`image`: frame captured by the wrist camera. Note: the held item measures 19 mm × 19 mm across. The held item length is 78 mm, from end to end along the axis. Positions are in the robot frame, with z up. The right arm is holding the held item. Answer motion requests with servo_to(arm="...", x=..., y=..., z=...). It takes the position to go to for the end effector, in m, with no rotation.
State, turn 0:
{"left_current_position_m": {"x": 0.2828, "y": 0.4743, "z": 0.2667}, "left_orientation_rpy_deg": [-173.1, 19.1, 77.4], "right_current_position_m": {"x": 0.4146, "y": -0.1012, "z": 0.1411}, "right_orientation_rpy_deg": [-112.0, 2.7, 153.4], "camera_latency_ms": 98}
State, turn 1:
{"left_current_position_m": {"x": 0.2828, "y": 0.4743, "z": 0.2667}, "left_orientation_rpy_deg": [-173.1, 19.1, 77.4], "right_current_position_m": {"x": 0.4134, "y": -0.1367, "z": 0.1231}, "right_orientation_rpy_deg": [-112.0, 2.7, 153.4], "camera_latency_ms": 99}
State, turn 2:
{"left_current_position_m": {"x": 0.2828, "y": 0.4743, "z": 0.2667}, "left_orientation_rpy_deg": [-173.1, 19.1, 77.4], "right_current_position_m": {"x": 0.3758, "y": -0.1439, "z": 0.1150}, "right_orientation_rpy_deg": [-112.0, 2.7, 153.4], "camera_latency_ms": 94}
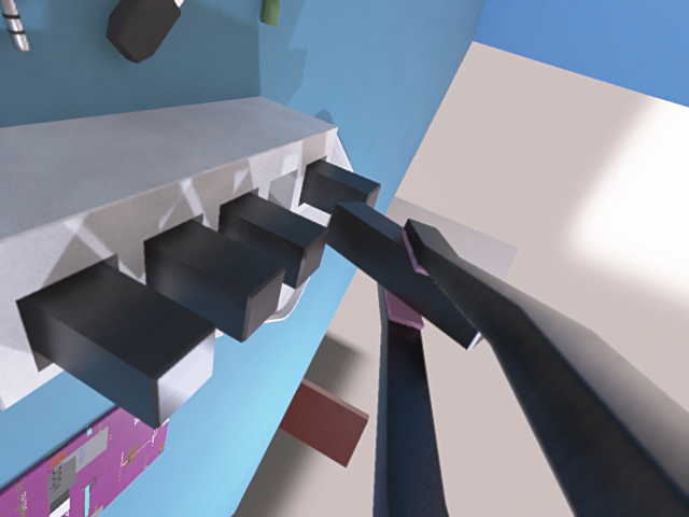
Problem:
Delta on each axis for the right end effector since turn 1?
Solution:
{"x": -0.0376, "y": -0.0072, "z": -0.0081}
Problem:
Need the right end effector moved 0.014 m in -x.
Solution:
servo_to(arm="right", x=0.3618, y=-0.1439, z=0.1150)
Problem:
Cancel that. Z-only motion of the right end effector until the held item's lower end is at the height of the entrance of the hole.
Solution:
servo_to(arm="right", x=0.3758, y=-0.1439, z=0.0845)
